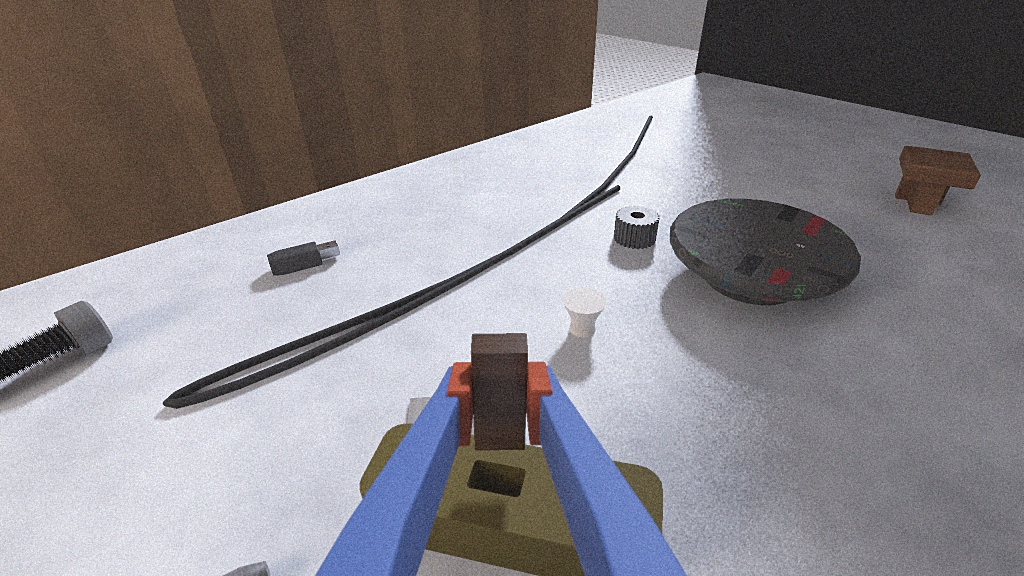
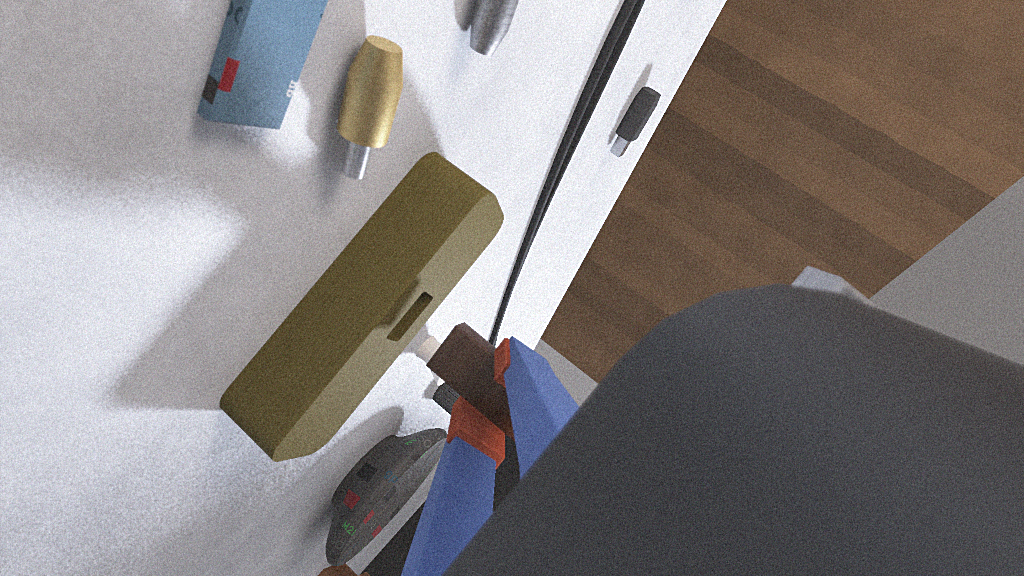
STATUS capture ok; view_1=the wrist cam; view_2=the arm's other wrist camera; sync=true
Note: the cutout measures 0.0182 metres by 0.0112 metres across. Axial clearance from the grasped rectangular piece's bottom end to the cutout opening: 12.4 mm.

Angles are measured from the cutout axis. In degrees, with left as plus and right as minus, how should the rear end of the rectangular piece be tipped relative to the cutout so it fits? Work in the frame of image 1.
+2°
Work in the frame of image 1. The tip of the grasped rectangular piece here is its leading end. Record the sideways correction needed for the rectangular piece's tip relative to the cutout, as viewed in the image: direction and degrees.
Right, 2°
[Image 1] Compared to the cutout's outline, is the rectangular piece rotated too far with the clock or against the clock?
against
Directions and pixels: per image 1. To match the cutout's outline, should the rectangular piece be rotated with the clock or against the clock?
with
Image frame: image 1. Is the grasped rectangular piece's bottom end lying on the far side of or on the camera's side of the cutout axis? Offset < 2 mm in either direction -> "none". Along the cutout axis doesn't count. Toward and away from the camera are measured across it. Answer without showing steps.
far side
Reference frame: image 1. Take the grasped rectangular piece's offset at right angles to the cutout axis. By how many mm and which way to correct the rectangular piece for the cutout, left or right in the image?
1.8 mm left
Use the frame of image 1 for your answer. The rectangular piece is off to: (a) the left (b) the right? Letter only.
b
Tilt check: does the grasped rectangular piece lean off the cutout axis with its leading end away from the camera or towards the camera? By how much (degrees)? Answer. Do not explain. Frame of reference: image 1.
towards, 3 degrees
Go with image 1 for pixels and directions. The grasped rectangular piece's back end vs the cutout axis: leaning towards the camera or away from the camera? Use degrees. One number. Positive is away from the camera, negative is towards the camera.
3
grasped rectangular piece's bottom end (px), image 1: [499, 439]
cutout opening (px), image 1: [496, 478]
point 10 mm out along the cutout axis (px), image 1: [495, 459]
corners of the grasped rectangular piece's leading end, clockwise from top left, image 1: [475, 428], [524, 428], [525, 449], [474, 450]
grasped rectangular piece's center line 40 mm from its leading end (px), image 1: [499, 343]
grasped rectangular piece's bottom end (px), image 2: [445, 343]
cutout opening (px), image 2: [410, 317]
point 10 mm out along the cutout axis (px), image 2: [434, 337]
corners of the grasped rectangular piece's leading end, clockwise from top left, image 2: [455, 325], [465, 321], [436, 360], [425, 366]
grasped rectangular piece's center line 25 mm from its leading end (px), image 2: [506, 394]
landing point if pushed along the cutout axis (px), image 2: [416, 319]
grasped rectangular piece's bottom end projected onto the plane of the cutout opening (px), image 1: [500, 462]
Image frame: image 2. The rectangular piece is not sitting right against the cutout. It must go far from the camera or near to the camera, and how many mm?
Near to the camera, by 6.4 mm.
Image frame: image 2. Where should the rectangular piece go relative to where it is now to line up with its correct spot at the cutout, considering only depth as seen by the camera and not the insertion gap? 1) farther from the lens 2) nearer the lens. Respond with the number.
2
